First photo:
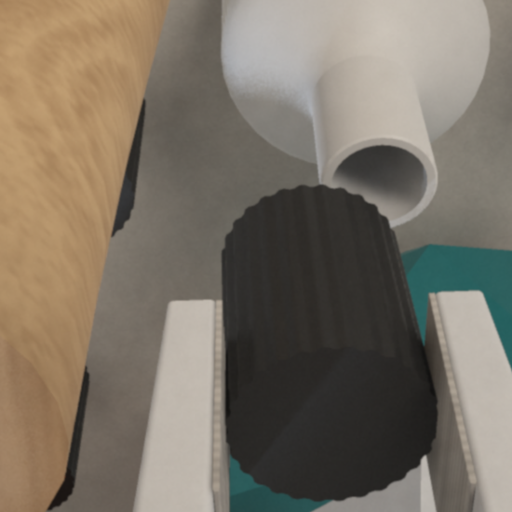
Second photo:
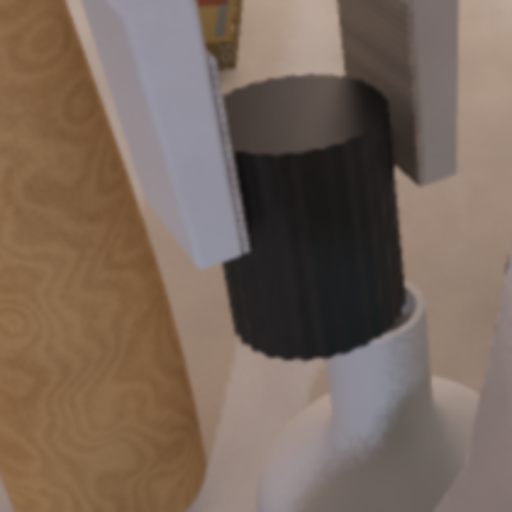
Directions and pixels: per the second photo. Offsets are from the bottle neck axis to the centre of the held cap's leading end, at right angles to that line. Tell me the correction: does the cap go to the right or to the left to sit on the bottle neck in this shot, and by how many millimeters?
To the right, 6.5 millimeters
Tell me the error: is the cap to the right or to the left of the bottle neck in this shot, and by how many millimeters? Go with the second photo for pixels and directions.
To the left, 6.5 millimeters
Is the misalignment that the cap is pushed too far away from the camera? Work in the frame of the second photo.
No
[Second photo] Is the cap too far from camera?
No
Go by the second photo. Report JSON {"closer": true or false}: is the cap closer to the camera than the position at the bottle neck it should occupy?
{"closer": true}
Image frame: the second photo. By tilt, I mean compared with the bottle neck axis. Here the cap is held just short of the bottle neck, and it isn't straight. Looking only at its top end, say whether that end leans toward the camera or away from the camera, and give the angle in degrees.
Away from the camera, 4°
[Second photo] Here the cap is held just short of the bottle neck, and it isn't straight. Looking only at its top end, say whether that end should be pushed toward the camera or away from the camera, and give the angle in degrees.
Toward the camera, 4°
